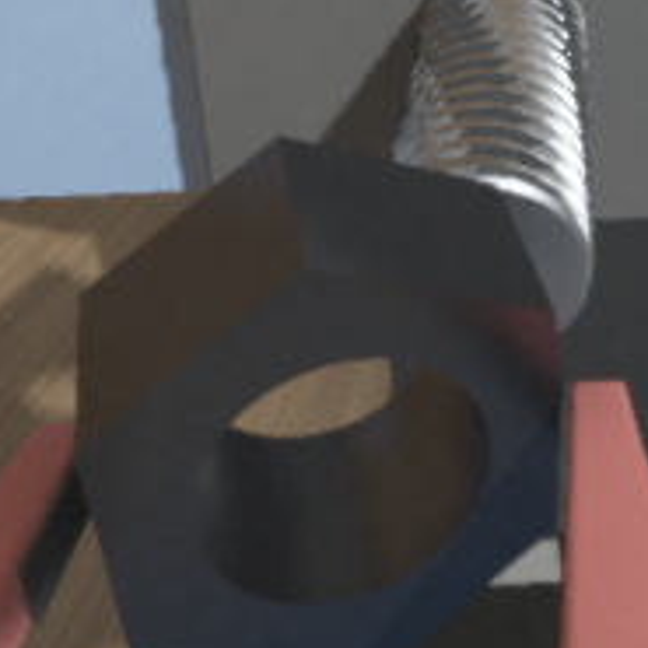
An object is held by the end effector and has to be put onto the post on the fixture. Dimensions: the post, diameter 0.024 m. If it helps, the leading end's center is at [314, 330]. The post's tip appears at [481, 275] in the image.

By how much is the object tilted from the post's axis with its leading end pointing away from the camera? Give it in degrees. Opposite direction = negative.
4

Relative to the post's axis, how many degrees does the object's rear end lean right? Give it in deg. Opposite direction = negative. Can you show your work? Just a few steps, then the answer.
Leading end at [314, 330]
20 mm back along its center line: [346, 481]
If it were straight, that would be at [273, 492]
The difference has a component of 69.4 px right
At about 12.19 px/mm, that's 69.4 / 12.19 = 5.7 mm
Its rear end leans asin(5.7 / 20) = 17° that way, so its leading end points left
Final answer: 17

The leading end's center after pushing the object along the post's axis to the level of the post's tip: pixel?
[330, 267]
